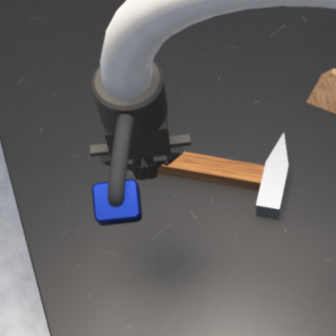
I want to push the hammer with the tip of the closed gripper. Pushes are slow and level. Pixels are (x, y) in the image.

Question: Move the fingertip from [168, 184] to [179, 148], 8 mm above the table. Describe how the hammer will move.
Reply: It slides, and turns clockwise by about 25° (seen from above).
